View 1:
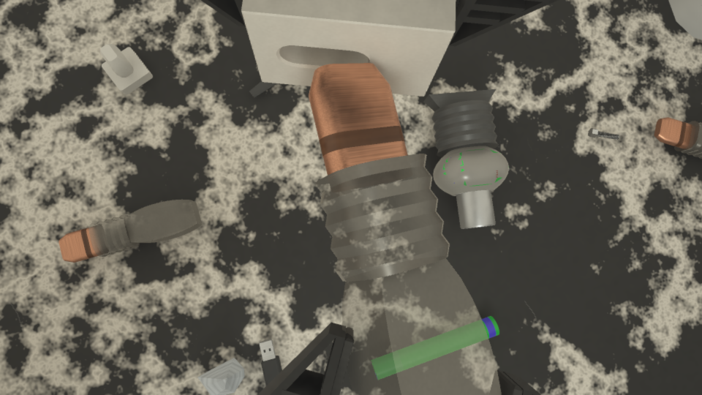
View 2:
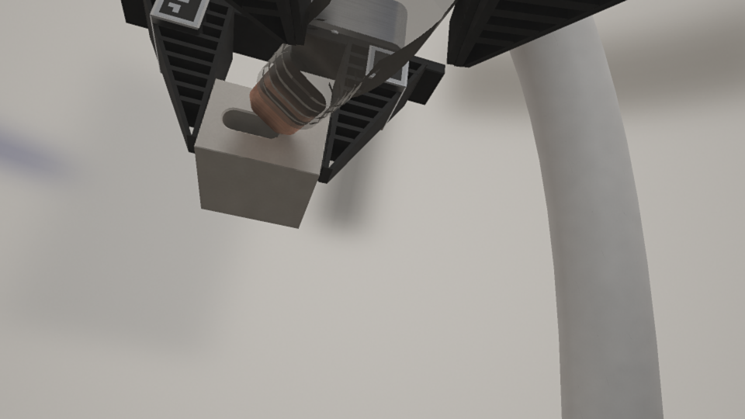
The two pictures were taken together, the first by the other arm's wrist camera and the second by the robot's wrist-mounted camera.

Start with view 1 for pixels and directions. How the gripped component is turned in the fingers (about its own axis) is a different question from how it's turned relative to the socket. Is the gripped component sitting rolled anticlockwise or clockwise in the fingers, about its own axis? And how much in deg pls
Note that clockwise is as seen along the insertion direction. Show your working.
Across its leading end, its midline runs from (315,70) to (372,68)
Square in the fingers, that would run from (313,76) to (377,61)
So it's rolled about 29° clockwise
So: clockwise, 29°
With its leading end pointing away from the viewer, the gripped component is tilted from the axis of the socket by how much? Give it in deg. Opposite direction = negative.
-7
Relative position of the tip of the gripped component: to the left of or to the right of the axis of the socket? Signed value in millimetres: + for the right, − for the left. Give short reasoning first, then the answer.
Leading end at (345,69), socket at (323,59)
Gap along the axis ≈ 3.2 mm
Pushed straight in, it lands at (346,56)
Its miss has a component of 22.2 px to the right
Scale that way ≈ 4.53 px/mm
Offset = 22.2 / 4.53 = 4.9 mm
So: 4.9
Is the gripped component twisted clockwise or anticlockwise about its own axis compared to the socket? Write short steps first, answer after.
Across its leading end, its midline runs from (315,70) to (372,68)
Matched to the socket, that would run from (312,75) to (376,62)
So it's rolled about 25° clockwise
So: clockwise
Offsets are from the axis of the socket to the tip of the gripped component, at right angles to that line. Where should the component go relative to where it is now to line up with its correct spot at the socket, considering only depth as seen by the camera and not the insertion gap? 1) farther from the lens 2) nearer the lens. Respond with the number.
1
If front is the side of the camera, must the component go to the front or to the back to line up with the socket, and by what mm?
To the back, 2.4 mm.
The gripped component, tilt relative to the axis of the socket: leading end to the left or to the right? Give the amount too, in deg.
left, 18°
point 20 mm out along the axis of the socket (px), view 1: (315,143)
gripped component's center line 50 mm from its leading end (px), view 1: (401,295)
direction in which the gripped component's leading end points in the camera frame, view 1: [-0.24, -0.97, 0.08]
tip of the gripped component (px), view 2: (268,116)
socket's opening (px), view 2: (252,123)
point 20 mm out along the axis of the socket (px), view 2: (255,87)
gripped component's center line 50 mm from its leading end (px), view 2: (340,49)
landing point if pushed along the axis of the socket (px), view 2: (268,121)
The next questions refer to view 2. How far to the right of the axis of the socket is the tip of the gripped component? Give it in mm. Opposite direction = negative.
5.2
